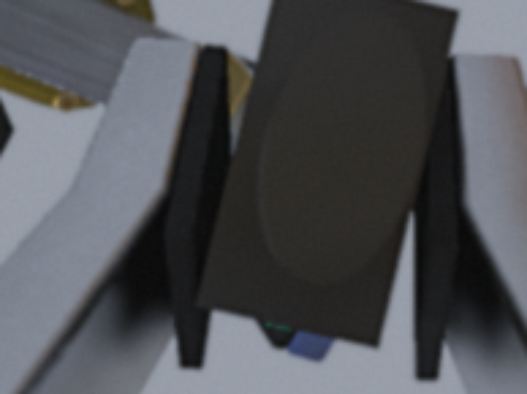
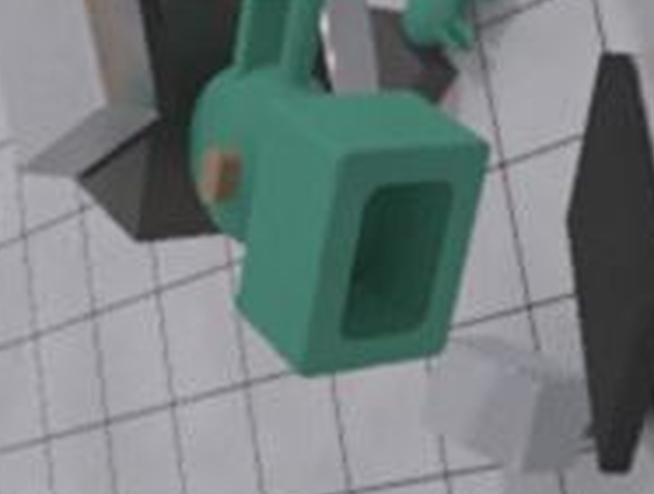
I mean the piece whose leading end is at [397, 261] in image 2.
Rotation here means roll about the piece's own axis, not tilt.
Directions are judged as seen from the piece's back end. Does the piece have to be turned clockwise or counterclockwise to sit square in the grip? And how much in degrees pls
counterclockwise, 11°

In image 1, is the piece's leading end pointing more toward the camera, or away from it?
away

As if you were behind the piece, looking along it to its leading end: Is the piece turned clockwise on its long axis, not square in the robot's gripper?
yes
